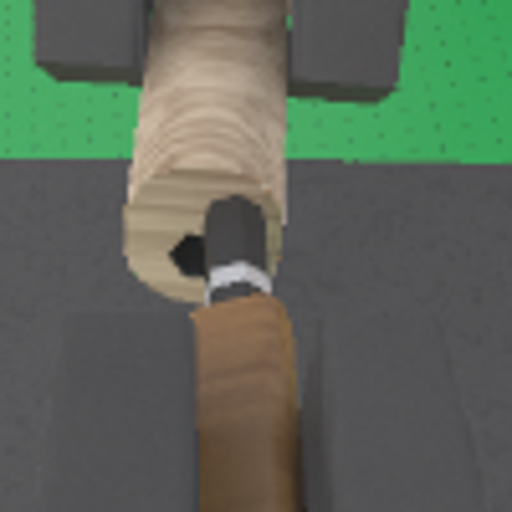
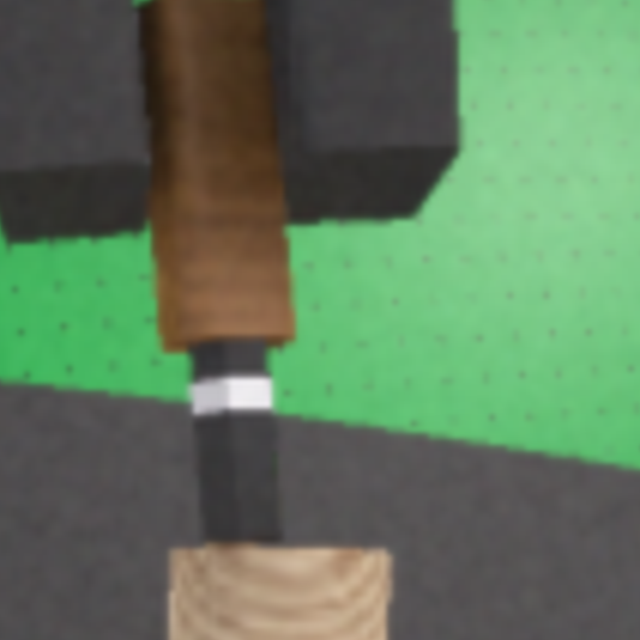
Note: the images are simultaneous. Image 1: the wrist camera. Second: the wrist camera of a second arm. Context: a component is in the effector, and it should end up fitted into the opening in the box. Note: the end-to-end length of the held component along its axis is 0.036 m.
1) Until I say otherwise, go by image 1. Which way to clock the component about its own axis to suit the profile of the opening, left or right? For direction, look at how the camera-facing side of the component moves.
right
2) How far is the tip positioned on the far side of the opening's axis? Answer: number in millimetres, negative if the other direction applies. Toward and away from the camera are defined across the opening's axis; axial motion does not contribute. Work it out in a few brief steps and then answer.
Image 1: tip at (233, 215), opening at (202, 257)
Image 2: tip at (243, 543), opening at (273, 551)
Let g be the gap along the axis, d the offset away from image 1's camera, and s the offset to the right in image 1
s ≈ 2.5 mm
In image 1 it looks -3.9 mm out along the axis: 0.71 g + 0.7 d - 0.01 s = -3.9
In image 2 it looks 0.5 mm out along the axis: 1.0 g - 0.02 d = 0.5
Solving: g = 0.4 mm, d = -5.9 mm
So: -5.9
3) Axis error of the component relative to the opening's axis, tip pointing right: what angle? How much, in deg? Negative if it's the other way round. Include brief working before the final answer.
Tip at (233, 215)
20 mm back along its center line: (242, 394)
If it were straight, that would be at (222, 389)
The difference has a component of 21.0 px right
At about 12.6 px/mm, that's 21.0 / 12.6 = 1.7 mm
Its back end leans asin(1.7 / 20) = 5° that way, so its tip points left
So: -5
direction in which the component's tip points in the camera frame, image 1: [0.01, -0.79, 0.61]
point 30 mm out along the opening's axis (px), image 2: (275, 117)
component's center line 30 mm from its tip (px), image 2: (206, 90)
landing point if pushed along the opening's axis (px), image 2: (243, 548)
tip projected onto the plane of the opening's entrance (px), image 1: (233, 212)
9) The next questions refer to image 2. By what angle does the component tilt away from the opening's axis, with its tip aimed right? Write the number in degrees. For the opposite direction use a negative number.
+5
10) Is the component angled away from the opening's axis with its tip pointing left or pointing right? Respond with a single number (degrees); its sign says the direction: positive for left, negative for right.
-5
